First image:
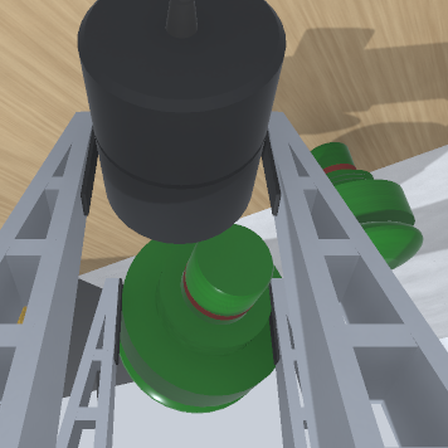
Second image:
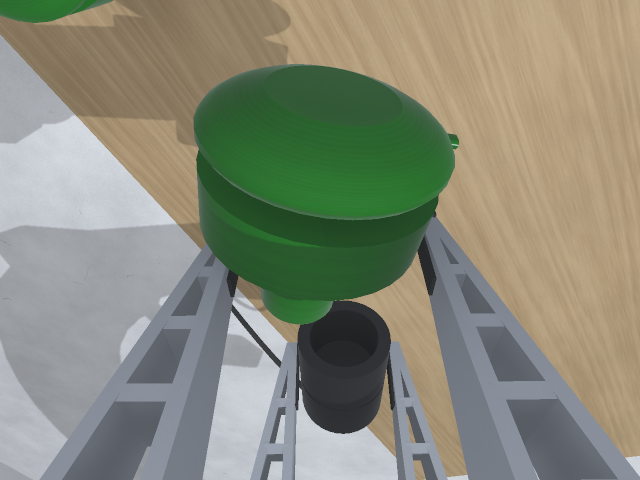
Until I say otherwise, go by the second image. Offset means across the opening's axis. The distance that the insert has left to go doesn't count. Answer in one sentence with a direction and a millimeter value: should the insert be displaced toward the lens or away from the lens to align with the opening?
It should be displaced 6.5 mm away from the lens.

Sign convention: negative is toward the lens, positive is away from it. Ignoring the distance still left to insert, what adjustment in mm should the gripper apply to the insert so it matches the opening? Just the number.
6.5

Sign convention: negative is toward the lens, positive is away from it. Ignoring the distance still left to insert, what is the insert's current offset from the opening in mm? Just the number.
-6.5

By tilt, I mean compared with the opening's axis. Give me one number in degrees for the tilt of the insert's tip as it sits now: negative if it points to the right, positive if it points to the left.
+10°

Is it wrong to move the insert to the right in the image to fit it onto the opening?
No

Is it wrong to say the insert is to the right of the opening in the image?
Yes

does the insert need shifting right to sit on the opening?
yes
